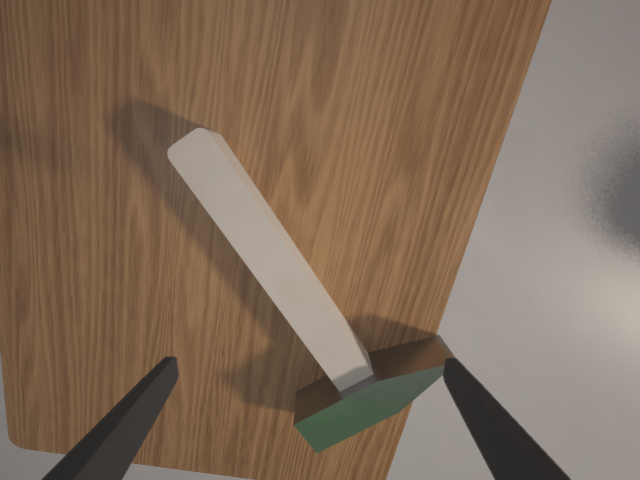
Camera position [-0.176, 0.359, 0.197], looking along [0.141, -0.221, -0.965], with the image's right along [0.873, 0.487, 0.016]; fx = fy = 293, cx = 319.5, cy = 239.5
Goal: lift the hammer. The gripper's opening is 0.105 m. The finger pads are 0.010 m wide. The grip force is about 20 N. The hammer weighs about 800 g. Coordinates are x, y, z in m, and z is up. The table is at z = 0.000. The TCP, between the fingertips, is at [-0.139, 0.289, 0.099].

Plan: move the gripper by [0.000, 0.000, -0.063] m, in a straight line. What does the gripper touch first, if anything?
Nothing

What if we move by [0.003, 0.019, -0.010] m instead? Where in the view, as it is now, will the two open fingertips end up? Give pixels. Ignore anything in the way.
[213, 317] and [465, 319]

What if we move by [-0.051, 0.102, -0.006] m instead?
[156, 39] and [492, 49]

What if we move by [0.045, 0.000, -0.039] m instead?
[289, 350] and [480, 351]

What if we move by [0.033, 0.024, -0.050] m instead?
[292, 296] and [479, 298]

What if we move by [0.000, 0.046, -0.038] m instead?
[249, 240] and [465, 243]

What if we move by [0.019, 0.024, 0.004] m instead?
[247, 345] and [526, 347]
